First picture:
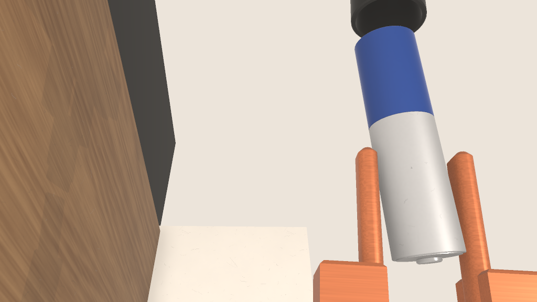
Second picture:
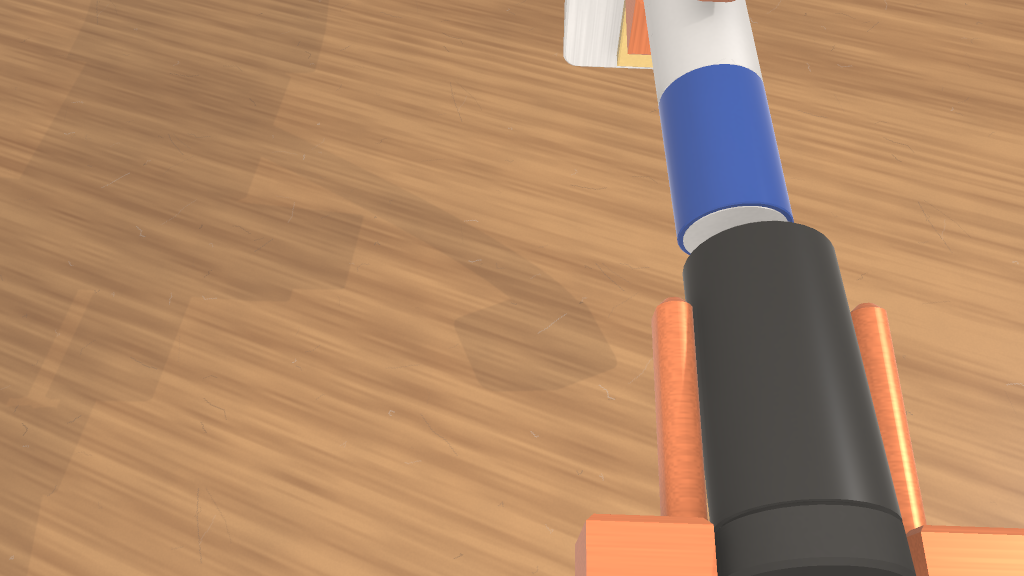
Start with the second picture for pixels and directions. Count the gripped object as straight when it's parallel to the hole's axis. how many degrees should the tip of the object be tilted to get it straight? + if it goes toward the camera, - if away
+9°
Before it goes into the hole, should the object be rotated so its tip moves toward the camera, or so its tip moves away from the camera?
It should be rotated so its tip moves toward the camera.
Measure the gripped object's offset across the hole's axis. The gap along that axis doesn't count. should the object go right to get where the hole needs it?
yes
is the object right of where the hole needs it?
no
